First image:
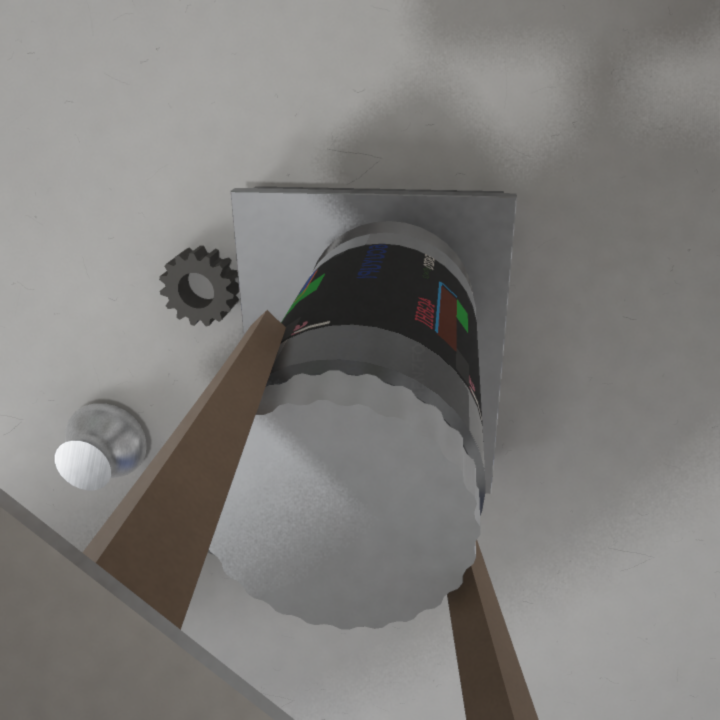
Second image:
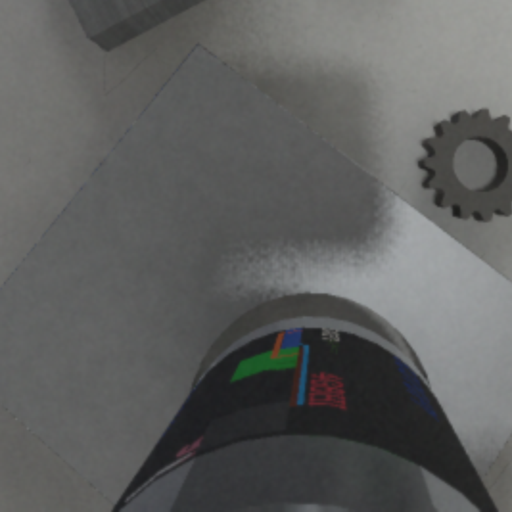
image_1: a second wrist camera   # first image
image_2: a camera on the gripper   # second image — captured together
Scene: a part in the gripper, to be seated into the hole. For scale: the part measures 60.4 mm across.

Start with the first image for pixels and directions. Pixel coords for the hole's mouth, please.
[389, 303]

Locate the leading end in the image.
[387, 316]

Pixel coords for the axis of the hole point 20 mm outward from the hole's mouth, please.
[383, 323]

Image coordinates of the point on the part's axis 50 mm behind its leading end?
[370, 384]

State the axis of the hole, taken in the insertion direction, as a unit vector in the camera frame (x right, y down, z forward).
[0.14, -0.42, 0.90]

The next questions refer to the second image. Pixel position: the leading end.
[313, 460]

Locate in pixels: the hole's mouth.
[311, 425]

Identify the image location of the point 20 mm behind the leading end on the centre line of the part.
[311, 501]

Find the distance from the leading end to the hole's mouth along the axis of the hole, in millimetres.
17.1 mm

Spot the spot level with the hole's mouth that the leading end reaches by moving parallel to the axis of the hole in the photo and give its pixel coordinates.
[312, 433]

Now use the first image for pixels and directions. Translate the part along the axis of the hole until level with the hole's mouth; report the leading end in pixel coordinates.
[392, 299]

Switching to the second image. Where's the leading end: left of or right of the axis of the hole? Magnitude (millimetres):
right, 0.4 mm

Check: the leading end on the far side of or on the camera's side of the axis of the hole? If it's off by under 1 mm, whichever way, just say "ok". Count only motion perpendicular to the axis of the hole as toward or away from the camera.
far side

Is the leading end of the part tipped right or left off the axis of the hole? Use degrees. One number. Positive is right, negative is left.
1

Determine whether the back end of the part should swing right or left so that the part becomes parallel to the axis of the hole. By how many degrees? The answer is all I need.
right, 1 degree
